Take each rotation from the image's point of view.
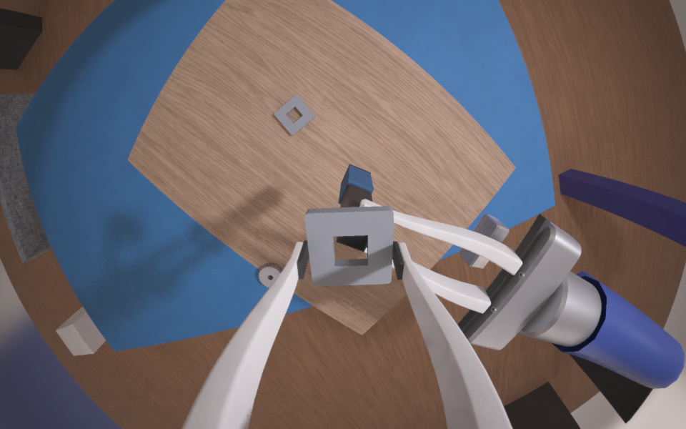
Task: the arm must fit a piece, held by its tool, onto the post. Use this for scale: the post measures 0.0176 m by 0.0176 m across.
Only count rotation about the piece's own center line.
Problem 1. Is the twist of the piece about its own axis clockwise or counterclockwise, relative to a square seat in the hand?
Counterclockwise
